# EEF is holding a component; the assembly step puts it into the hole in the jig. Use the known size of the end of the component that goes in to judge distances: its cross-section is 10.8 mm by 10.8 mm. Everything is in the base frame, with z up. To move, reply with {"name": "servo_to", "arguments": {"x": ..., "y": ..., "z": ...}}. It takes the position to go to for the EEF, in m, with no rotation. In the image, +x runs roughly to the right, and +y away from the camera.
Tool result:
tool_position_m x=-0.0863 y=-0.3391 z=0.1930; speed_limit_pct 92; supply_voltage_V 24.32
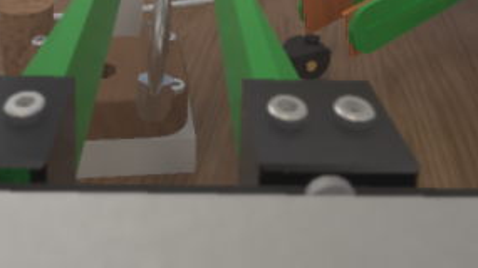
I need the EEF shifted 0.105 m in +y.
{"name": "servo_to", "arguments": {"x": -0.0863, "y": -0.2341, "z": 0.1930}}
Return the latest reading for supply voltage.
24.32 V
